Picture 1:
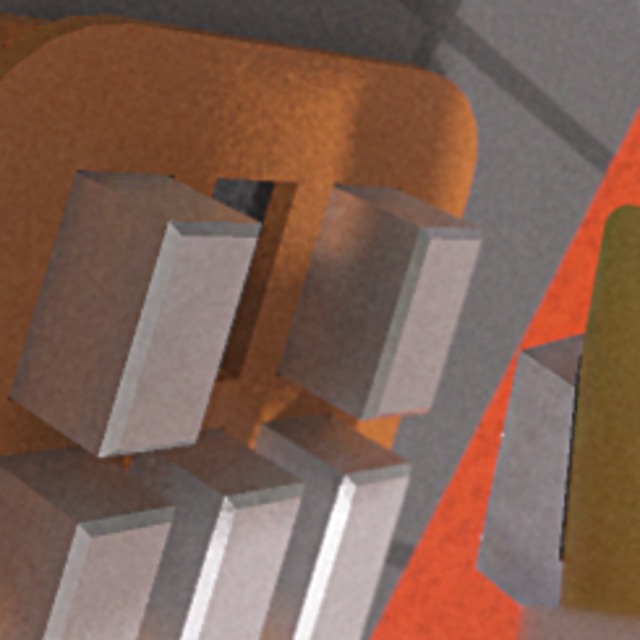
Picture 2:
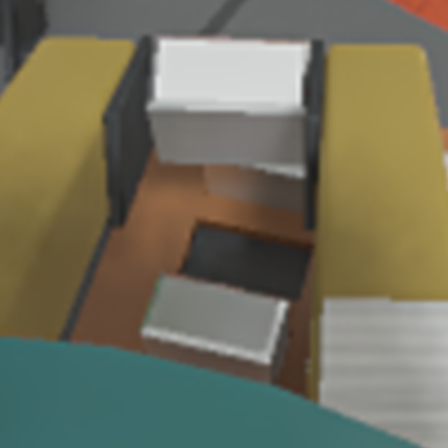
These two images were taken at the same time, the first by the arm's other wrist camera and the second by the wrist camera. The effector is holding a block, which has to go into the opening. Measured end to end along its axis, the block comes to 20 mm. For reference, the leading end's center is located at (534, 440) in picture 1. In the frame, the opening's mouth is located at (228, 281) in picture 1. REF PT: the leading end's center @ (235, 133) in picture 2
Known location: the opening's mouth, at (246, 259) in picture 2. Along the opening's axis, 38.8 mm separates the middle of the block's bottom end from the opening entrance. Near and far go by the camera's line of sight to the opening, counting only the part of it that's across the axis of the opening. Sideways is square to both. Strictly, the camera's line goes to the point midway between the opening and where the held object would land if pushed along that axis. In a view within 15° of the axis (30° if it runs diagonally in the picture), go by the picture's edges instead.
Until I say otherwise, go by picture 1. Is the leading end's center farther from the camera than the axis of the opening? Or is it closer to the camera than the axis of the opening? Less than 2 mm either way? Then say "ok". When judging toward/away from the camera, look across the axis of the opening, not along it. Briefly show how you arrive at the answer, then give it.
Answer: Picture 1: leading end at (534, 440), opening at (228, 281)
Picture 2: leading end at (235, 133), opening at (246, 259)
Let g be the gap along the axis, d the offset away from picture 1's camera, and s the offset downward in picture 1
s ≈ -0.6 mm
In picture 1 it looks 29.7 mm out along the axis: 0.74 g + 0.67 d = 29.7
In picture 2 it looks 0.5 mm across the axis (right is positive): 0.68 d + 0.73 s = 0.5
Solving: g = 38.9 mm, d = 1.4 mm
So: ok
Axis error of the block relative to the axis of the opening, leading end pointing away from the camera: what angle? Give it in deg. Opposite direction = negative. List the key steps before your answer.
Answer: If it were straight, the block would be seen about 60° from end-on
It's seen about 55° from end-on
Its rear end leans 60 - 55 = 5° closer to the camera, so its leading end points farther from the camera
So: +5
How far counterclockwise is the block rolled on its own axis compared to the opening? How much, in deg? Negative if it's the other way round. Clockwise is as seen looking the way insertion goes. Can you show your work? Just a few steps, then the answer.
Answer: Across its leading end, its midline runs from (515, 534) to (555, 342)
Matched to the opening, that would run from (498, 539) to (571, 340)
So it's rolled about 13° counterclockwise
So: +13
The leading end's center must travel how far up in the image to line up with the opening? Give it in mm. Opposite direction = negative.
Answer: -0.6
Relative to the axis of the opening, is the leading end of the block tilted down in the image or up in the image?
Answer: Up
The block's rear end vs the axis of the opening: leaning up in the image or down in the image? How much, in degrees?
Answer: 6° down
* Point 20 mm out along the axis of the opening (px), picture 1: (369, 358)
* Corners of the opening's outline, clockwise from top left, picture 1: (217, 177), (299, 182), (239, 379), (154, 387)
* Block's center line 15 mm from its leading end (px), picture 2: (231, 89)
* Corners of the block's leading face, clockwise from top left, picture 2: (172, 104), (301, 109), (299, 163), (167, 158)
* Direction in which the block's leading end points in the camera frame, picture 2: [-0.05, 0.42, 0.91]
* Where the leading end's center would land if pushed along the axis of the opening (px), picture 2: (249, 250)
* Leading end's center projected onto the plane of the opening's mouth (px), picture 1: (240, 281)
